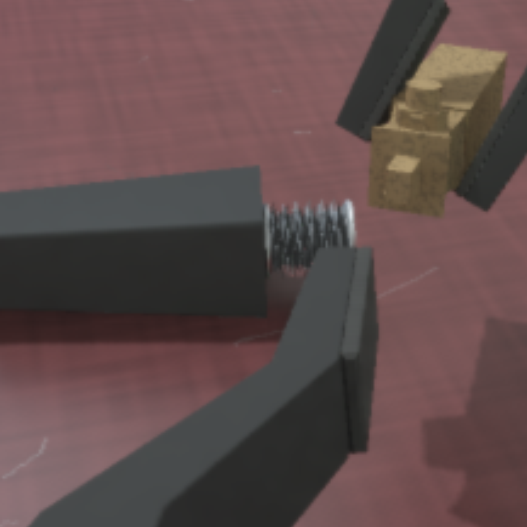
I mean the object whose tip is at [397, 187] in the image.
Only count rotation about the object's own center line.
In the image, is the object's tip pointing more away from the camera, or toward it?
toward
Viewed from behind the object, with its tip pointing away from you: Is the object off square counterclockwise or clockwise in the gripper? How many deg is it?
clockwise, 22°
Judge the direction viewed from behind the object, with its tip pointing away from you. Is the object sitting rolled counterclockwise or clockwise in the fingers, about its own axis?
clockwise
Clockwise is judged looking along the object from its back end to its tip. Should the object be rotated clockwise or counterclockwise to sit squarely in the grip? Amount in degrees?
counterclockwise, 22°
